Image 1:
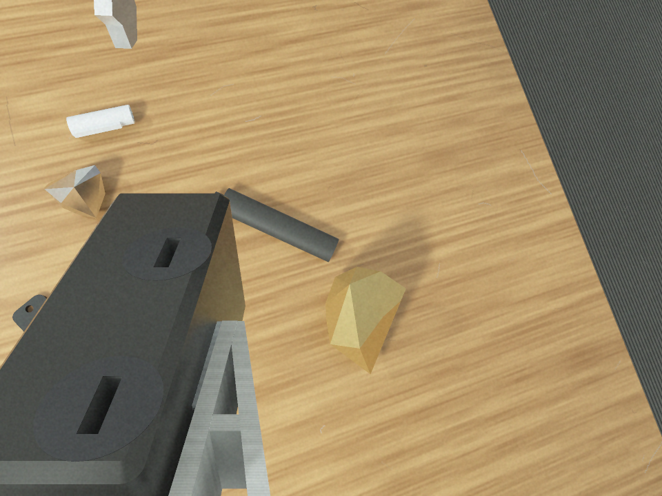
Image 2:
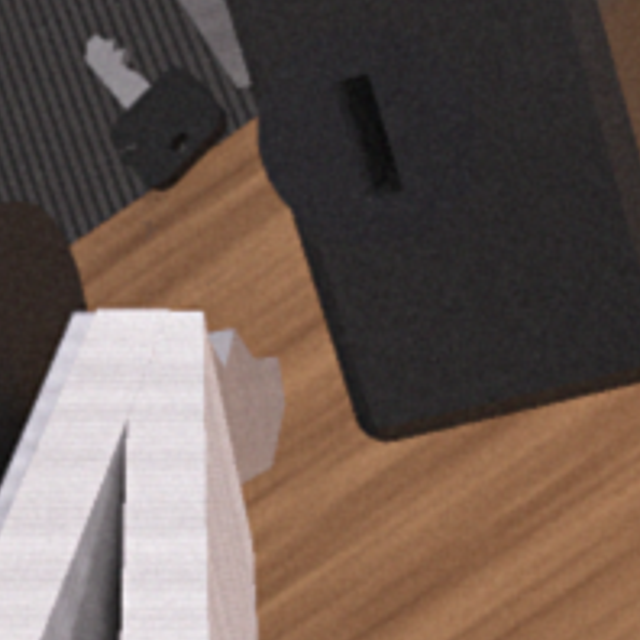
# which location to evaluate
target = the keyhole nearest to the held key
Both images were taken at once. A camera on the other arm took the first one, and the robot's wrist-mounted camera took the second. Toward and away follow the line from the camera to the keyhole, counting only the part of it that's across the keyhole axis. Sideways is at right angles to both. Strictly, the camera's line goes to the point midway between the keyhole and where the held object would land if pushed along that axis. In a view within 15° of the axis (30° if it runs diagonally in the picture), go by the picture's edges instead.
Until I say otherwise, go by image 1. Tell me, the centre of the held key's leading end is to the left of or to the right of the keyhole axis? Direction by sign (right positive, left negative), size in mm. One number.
1.5
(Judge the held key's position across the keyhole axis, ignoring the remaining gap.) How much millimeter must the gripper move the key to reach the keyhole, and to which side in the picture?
1.5 mm to the left
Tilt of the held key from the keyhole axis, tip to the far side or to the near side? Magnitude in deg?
12 degrees to the far side
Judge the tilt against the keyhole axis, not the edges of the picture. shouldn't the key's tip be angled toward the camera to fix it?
yes
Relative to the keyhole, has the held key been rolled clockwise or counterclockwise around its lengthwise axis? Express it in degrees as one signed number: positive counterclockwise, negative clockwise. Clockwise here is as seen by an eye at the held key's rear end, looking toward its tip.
-4
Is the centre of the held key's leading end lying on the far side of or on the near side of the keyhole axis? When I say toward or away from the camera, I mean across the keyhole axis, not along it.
far side
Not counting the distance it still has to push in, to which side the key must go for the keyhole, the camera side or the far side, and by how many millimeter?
To the camera side, 4.4 mm.
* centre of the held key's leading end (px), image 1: (126, 44)
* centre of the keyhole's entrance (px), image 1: (167, 252)
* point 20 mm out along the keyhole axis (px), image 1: (134, 125)
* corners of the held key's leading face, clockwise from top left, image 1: (121, 39), (137, 40), (131, 48), (115, 48)
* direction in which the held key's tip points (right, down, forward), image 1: [-0.01, 0.64, 0.77]
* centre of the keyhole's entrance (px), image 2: (368, 136)
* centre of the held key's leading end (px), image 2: (260, 384)
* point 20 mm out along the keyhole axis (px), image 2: (273, 237)
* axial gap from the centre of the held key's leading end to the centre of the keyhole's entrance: 28.5 mm
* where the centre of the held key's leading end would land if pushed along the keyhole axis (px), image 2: (397, 211)
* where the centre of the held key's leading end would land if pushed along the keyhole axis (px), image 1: (173, 234)
